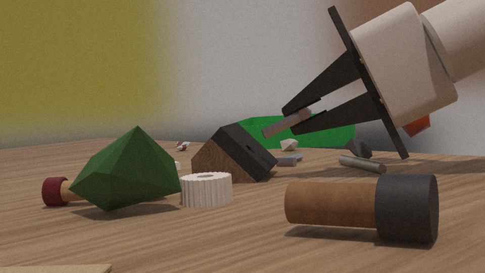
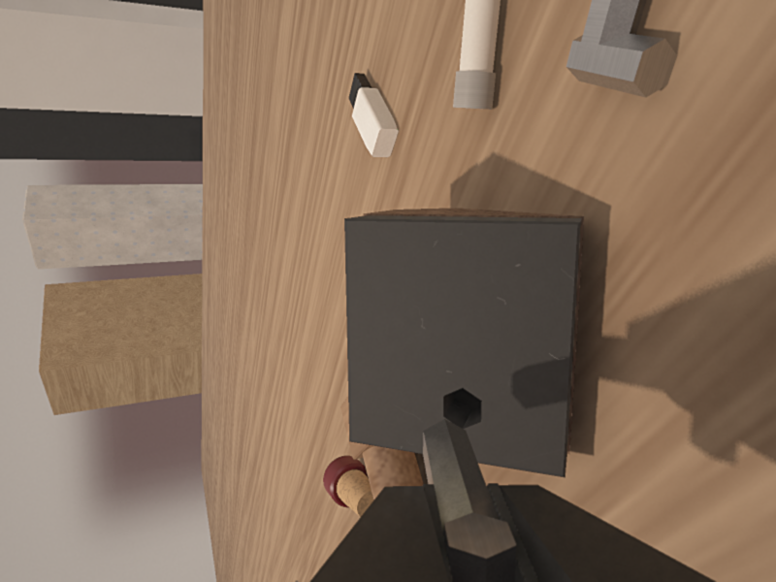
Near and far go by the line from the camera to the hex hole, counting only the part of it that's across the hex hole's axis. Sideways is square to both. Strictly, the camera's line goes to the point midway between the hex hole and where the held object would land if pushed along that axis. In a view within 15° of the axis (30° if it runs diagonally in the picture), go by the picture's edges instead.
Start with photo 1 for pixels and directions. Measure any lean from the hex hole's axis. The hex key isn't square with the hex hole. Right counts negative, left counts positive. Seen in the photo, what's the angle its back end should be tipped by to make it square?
21.2°
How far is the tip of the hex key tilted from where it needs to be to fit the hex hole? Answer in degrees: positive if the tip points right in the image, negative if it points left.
-21.2°
